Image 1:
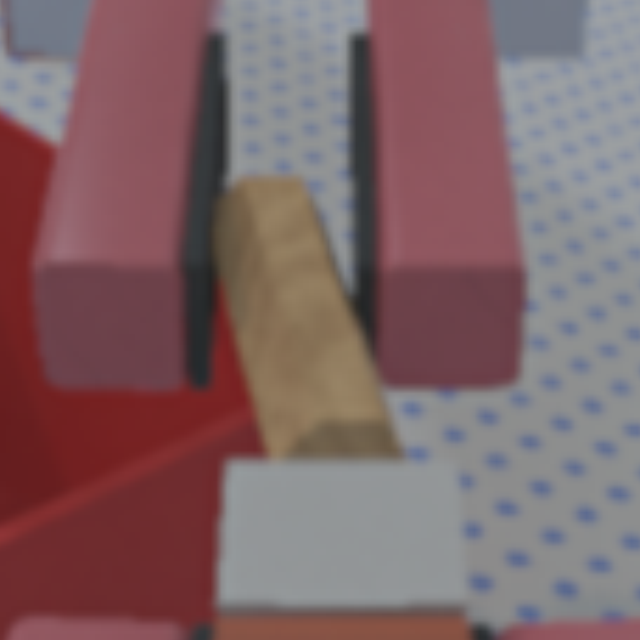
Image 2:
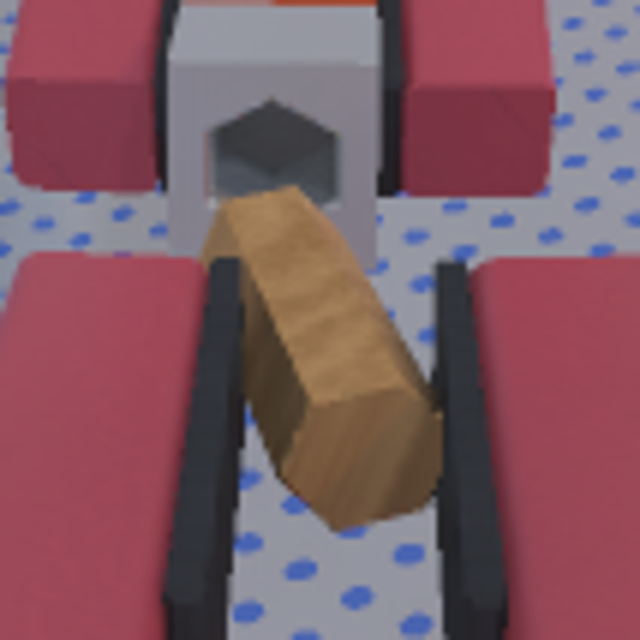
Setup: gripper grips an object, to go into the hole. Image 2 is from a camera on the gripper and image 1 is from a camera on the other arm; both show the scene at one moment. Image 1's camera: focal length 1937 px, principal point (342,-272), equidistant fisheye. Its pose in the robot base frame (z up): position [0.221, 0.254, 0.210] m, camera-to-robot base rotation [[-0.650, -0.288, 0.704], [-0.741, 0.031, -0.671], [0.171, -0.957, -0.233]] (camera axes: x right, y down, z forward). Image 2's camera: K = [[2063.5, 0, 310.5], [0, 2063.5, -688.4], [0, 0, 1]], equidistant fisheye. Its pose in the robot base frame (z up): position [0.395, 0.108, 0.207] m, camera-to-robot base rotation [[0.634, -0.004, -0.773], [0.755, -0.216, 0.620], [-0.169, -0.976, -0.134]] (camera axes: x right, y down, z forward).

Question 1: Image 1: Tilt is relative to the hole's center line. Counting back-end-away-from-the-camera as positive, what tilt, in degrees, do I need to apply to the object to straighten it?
3 degrees

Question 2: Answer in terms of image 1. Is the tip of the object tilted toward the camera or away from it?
away
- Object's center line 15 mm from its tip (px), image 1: (297,327)

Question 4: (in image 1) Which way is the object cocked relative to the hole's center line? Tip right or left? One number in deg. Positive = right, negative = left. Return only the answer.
+13
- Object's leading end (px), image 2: (268,250)

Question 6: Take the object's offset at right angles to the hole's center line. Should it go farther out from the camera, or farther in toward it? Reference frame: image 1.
Farther in toward the camera, 1.6 mm.

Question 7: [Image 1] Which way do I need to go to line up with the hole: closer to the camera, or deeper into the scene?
Closer to the camera.
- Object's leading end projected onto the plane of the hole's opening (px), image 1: (341,565)
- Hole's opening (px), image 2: (272,168)
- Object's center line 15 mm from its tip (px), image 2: (315,347)
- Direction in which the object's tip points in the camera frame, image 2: [-0.20, 0.04, 0.98]

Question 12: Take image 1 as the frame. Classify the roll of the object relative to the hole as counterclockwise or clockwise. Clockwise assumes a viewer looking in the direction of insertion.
Clockwise
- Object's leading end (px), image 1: (341,465)
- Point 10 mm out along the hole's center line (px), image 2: (266,229)
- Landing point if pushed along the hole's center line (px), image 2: (274,189)
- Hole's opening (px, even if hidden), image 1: (342,549)
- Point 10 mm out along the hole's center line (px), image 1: (342,447)
